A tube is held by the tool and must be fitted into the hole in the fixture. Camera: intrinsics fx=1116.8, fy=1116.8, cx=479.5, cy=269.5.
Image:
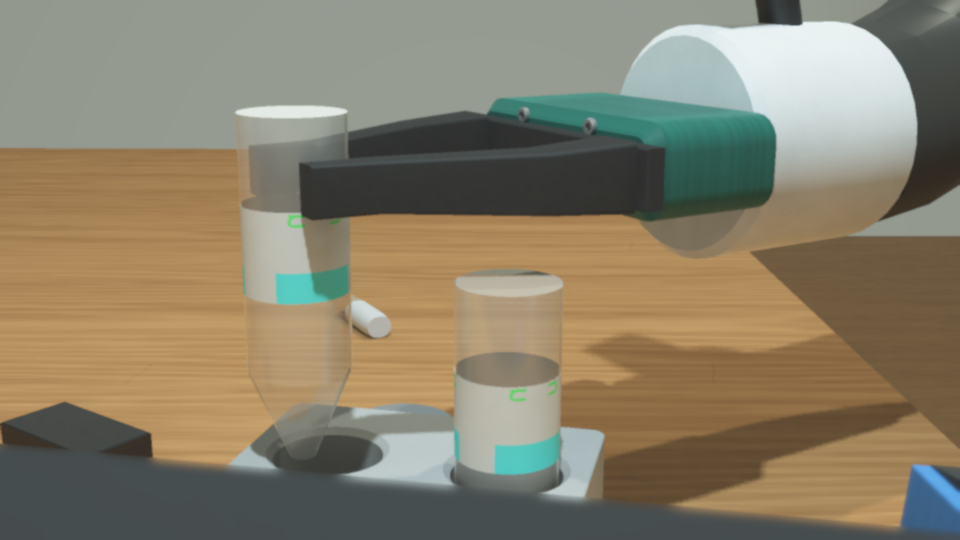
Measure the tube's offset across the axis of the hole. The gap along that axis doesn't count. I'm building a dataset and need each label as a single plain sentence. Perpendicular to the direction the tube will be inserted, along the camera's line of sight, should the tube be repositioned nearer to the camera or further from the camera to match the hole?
It should be repositioned further from the camera.
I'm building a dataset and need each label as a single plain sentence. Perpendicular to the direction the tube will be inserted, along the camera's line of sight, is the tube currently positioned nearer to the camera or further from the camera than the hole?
It is positioned nearer to the camera.
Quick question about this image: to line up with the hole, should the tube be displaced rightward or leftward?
It should be displaced rightward.
